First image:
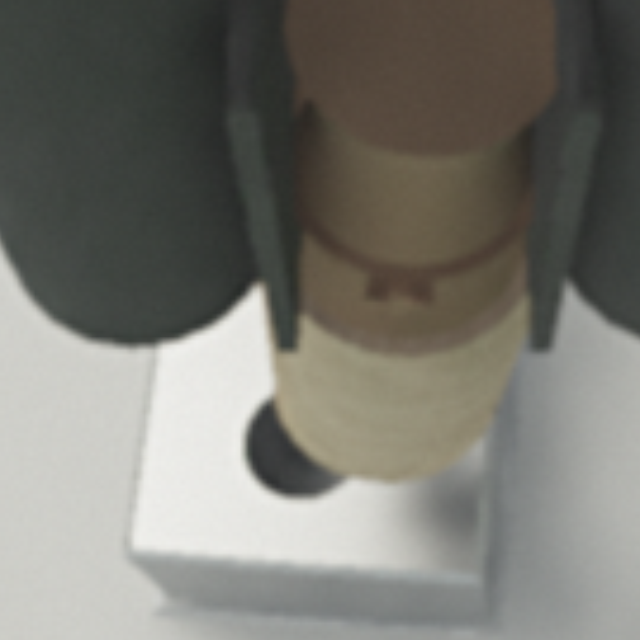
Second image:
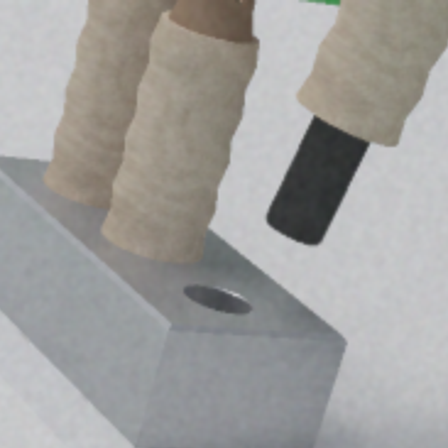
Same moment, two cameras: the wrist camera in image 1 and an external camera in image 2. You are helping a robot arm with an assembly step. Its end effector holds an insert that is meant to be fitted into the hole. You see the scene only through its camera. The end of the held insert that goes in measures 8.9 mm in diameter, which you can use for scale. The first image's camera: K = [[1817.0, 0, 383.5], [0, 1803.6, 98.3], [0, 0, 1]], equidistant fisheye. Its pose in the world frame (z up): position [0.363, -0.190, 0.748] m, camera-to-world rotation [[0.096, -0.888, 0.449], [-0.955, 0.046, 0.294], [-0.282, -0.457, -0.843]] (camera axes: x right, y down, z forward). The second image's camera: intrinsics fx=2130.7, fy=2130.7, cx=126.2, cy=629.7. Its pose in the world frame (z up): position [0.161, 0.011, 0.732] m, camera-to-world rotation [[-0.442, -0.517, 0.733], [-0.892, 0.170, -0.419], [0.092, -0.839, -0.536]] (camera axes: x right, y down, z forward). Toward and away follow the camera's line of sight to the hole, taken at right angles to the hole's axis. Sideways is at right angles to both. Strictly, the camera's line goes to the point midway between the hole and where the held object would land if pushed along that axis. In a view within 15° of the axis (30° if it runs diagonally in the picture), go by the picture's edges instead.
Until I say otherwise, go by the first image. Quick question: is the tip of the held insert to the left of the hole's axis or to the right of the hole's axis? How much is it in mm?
Right, 6.5 mm

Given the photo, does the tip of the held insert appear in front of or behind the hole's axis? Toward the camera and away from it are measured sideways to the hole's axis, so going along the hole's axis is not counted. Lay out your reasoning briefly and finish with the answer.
The first image: leading end at (380, 423), hole at (302, 442)
The second image: leading end at (292, 231), hole at (218, 299)
Let g be the gap along the axis, d the offset away from the first image's camera, and s the offset to the right in the first image
s ≈ 6.5 mm
In the first image it looks -1.5 mm out along the axis: 0.32 g + 0.95 d - 0.06 s = -1.5
In the second image it looks 12.0 mm out along the axis: 0.95 g + 0.14 d + 0.27 s = 12.0
Solving: g = 11.5 mm, d = -5.1 mm
So: In front

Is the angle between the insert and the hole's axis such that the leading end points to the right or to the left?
Left

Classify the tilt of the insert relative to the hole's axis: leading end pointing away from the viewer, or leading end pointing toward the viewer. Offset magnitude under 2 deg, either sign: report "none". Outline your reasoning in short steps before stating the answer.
Leading end at (380, 423)
50 mm back along its center line: (405, 222)
If it were straight, that would be at (278, 147)
The difference has a component of 114.6 px toward the viewer
At about 17.18 px/mm, that's 114.6 / 17.18 = 6.7 mm
Its back end leans asin(6.7 / 50) = 8° that way, so its leading end points away from the viewer
So: Away
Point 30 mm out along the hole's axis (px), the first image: (238, 321)
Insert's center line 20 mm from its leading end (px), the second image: (354, 103)
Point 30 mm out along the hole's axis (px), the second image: (277, 96)
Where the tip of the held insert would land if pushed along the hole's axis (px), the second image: (269, 306)
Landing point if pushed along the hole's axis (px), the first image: (395, 463)
